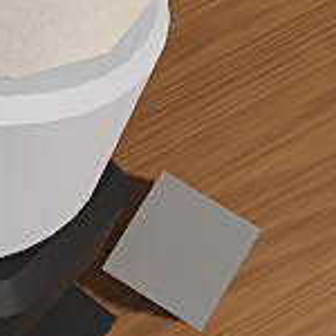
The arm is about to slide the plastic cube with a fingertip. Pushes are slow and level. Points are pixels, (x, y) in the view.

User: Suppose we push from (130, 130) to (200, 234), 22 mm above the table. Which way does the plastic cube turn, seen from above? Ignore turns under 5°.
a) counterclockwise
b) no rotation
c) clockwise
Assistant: c
